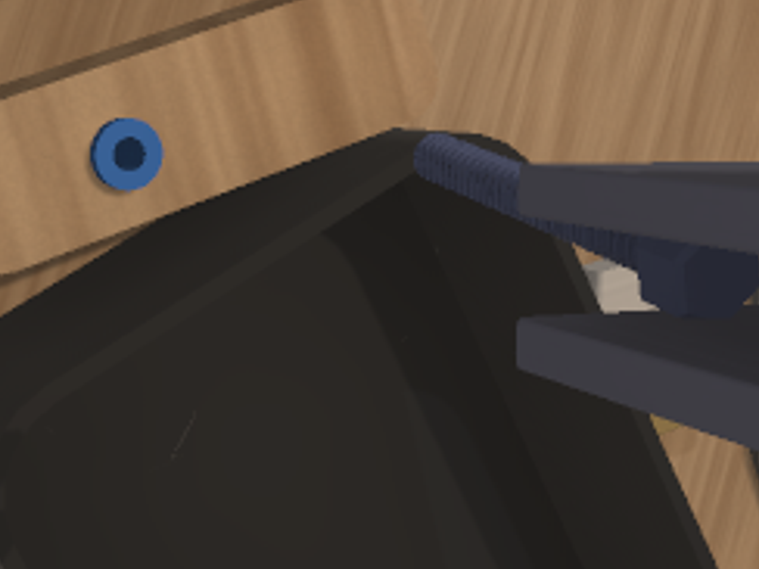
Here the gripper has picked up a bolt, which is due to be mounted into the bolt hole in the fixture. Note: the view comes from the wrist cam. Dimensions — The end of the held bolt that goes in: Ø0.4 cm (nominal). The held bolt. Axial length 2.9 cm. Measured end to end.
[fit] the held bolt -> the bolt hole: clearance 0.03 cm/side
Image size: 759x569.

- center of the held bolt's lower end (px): (433, 155)
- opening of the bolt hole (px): (129, 154)
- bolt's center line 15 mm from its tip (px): (561, 208)
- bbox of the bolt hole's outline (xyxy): [113, 137, 145, 171]
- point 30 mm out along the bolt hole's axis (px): (226, 170)
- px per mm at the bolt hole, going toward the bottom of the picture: 7.4
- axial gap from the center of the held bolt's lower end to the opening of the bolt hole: 68.6 mm
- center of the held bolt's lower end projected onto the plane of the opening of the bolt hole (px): (128, 124)
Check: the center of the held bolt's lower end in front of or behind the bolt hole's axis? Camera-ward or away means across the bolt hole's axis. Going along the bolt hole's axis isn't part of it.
in front
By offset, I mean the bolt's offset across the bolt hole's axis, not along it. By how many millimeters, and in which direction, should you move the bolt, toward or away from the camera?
0.7 mm away from the camera
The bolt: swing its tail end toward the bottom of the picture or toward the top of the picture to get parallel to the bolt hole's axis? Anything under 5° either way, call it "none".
up
